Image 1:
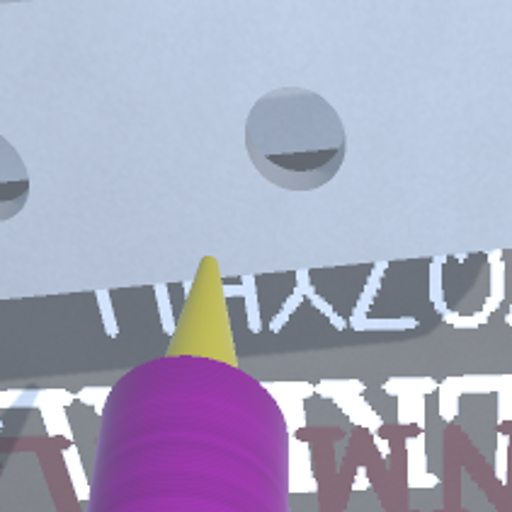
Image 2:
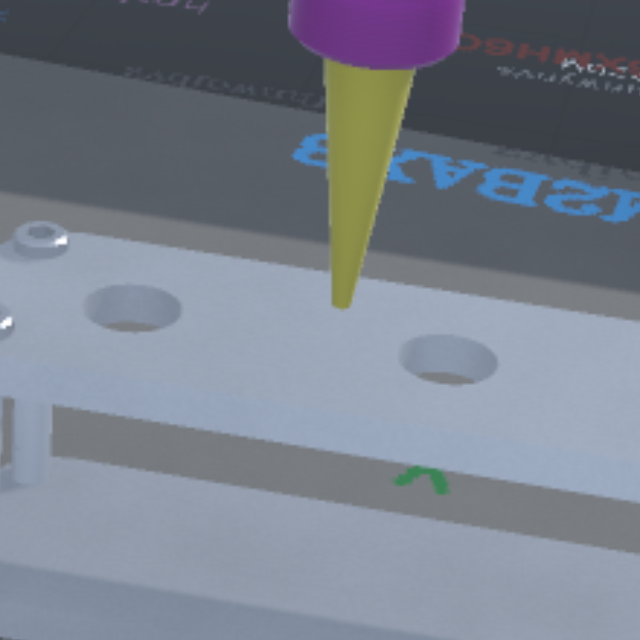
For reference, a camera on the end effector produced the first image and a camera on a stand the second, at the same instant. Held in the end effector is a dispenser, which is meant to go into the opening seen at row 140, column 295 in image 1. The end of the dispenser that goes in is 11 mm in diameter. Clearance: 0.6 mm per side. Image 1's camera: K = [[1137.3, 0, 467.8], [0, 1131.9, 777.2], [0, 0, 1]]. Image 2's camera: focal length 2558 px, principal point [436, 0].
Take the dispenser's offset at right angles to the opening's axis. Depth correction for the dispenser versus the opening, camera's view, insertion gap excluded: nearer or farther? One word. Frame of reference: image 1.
nearer

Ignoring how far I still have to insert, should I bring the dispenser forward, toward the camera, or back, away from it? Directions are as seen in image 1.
I should bring it forward.

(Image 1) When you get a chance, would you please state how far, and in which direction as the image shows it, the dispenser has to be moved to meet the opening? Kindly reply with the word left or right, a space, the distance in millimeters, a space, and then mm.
right 9.0 mm

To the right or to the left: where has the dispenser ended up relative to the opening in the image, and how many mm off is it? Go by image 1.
To the left, 9.0 mm
